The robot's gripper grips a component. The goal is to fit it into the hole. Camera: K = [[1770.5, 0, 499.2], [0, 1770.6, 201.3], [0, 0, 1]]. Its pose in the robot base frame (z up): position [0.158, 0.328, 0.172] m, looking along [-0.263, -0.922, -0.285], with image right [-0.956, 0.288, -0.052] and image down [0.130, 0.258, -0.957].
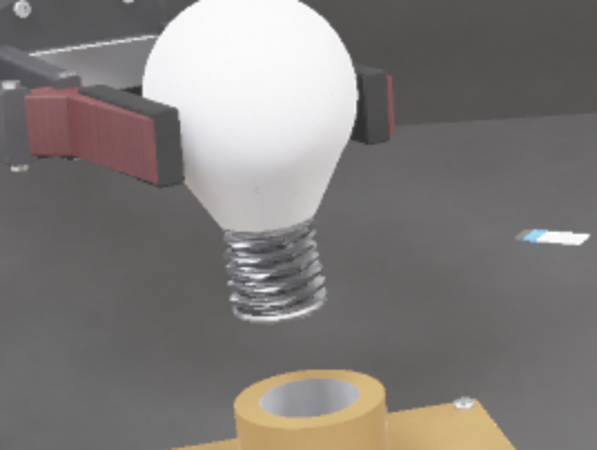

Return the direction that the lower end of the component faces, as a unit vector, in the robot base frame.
[-0.05, -0.02, -1.00]
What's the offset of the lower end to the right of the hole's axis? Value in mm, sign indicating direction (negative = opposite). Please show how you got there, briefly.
Lower end at (280, 306), hole at (309, 397)
Gap along the axis ≈ 25.6 mm
Pushed straight in, it lands at (288, 395)
Its miss has a component of 21.0 px to the left
Scale that way ≈ 3.72 px/mm
Offset = 21.0 / 3.72 = 5.6 mm
Answer: -5.6
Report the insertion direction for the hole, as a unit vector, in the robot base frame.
[0.00, 0.00, -1.00]
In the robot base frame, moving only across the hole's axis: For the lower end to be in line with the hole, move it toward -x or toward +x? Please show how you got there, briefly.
Move to the right ≈ 5.6 mm, along [-0.99, 0.15, 0.00]
Move further from the camera ≈ -3.0 mm, along [-0.15, -0.99, 0.00]
x: 5.6 × -0.99 + -3.0 × -0.15 = -5.1 mm
Answer: -x
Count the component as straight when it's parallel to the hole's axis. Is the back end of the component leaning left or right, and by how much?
Left, 2°
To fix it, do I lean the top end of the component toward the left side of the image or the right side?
Right side
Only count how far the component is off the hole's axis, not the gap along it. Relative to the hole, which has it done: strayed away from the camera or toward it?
away
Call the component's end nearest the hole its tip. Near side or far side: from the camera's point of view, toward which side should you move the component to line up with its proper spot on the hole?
Near side
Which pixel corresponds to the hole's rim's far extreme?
(307, 379)
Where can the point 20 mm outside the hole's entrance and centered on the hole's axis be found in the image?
(303, 328)
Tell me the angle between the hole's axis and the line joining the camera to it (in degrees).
68 degrees
